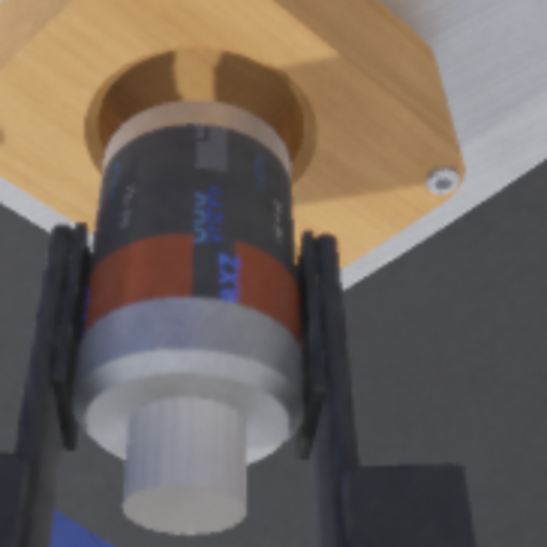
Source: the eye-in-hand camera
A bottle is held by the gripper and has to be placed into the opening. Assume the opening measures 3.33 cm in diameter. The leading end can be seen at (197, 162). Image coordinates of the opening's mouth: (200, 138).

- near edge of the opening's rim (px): (203, 56)
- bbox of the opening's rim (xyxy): [96, 56, 304, 209]
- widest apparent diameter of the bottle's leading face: 159 px
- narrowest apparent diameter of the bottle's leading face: 113 px
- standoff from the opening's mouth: 1.1 mm
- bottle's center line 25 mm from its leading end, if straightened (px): (192, 283)
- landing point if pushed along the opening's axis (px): (197, 157)
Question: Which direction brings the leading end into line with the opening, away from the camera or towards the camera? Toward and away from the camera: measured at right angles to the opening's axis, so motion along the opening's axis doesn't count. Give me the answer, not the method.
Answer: towards
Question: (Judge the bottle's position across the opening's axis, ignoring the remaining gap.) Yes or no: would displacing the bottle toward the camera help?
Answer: Yes
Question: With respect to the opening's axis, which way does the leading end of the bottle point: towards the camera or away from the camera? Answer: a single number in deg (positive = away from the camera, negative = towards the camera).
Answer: 0
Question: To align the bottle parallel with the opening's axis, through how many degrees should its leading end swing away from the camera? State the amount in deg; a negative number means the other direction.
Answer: 0
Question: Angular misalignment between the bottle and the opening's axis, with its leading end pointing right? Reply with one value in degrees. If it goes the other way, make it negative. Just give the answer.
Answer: 0
